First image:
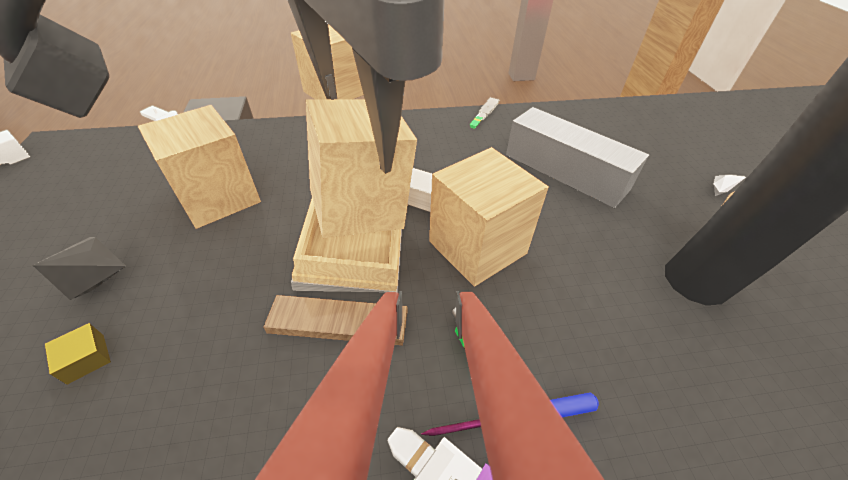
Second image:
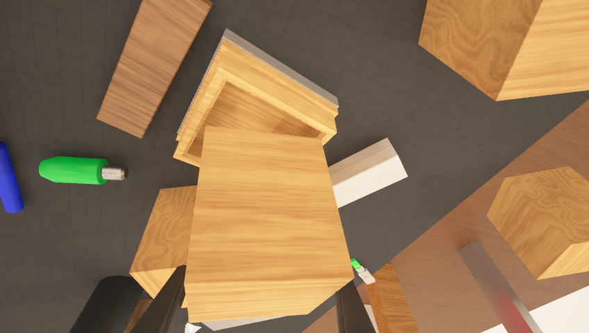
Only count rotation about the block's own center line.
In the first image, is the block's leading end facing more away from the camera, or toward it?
away

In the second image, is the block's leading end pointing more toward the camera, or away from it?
away

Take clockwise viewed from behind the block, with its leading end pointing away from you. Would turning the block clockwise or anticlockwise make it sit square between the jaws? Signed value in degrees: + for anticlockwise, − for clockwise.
+16

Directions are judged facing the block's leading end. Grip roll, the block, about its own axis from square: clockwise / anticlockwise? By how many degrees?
anticlockwise, 16°
